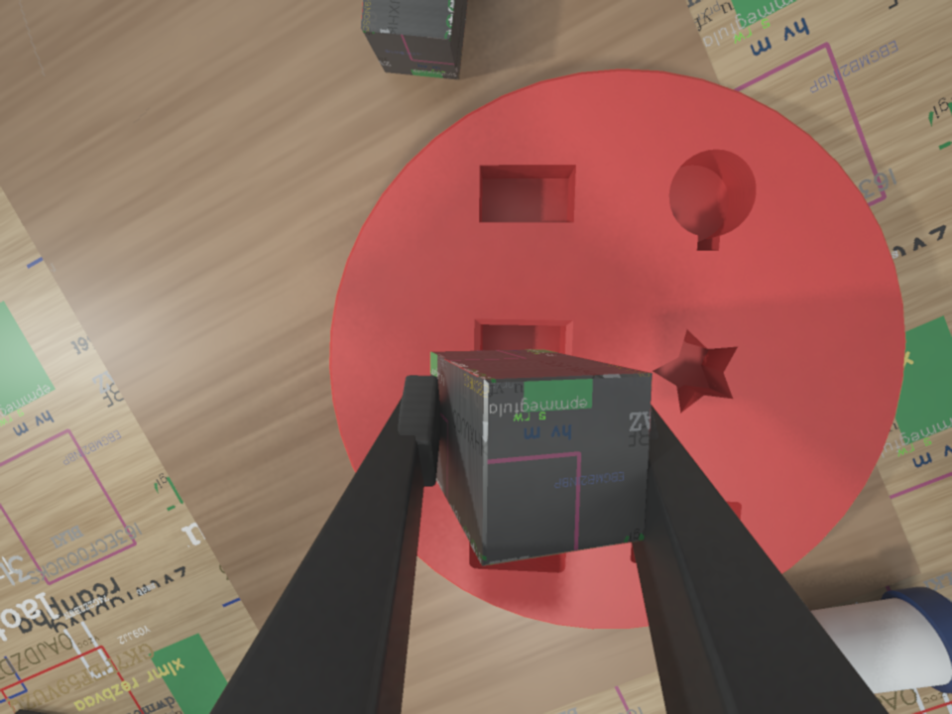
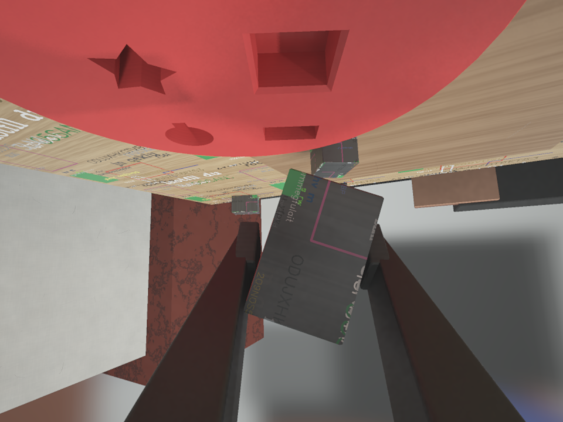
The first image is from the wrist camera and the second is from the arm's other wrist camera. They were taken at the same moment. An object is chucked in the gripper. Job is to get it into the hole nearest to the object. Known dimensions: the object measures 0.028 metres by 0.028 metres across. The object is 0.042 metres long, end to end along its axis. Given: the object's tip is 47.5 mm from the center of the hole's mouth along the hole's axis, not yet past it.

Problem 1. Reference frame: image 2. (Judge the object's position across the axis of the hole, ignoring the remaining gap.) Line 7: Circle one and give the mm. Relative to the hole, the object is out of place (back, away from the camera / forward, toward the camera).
Forward, toward the camera, 1 mm
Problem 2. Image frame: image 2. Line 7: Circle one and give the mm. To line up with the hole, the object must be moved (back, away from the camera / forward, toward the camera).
Back, away from the camera, 1 mm
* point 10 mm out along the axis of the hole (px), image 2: (295, 92)
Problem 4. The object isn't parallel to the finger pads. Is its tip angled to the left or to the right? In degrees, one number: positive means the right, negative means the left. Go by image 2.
17
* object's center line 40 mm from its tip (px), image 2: (293, 308)
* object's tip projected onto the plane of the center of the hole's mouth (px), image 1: (493, 374)
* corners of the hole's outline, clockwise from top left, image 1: (480, 324), (566, 326), (563, 410), (479, 408)
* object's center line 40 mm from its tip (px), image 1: (564, 462)
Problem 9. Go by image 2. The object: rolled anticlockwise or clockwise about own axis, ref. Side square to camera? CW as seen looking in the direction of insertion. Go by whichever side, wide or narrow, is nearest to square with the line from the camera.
clockwise
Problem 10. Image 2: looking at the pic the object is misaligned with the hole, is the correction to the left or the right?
to the left
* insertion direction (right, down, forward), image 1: [0.06, -0.14, 0.99]
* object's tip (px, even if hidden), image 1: (487, 408)
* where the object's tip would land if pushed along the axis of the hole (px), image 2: (321, 62)
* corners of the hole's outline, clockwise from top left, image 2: (249, 38), (341, 35), (327, 89), (258, 91)
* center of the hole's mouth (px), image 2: (294, 67)
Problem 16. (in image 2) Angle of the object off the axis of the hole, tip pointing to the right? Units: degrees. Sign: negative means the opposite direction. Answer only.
20
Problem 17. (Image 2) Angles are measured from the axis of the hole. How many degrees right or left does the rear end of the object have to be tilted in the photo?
20° right.
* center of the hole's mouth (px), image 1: (522, 368)
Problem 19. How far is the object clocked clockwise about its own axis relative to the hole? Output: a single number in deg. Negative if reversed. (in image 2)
0
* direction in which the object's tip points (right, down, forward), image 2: [0.31, -0.95, 0.10]
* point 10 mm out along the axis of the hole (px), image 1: (523, 373)
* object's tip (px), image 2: (329, 191)
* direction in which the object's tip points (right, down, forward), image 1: [-0.28, -0.11, 0.95]
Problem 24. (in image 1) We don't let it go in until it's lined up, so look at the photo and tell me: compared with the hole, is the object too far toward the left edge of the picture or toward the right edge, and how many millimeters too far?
Toward the left edge, 10 mm
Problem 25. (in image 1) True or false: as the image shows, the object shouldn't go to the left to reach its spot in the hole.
True
